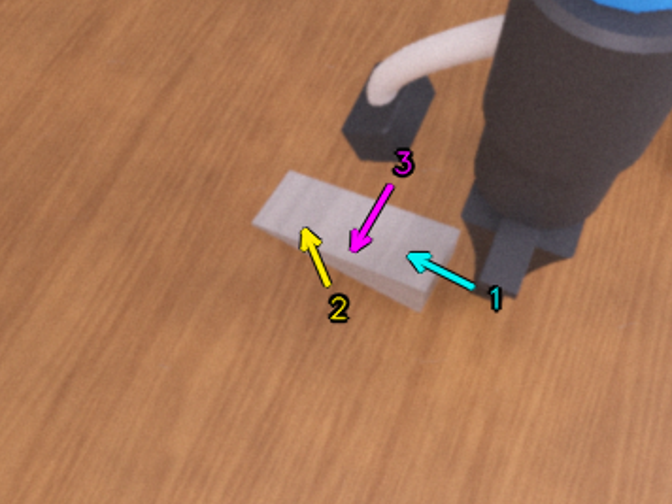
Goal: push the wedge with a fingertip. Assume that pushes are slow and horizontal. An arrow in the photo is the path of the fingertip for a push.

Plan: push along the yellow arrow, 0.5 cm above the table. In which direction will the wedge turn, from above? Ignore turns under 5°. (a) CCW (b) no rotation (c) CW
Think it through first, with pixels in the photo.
The push goes from (327, 284) to (305, 231).
In the photo, it goes mostly up.
The center of mass is at (374, 243).
The push's line passes left of the center of mass.
Pushing up, left of the center of mass, turns it clockwise.
Answer: c
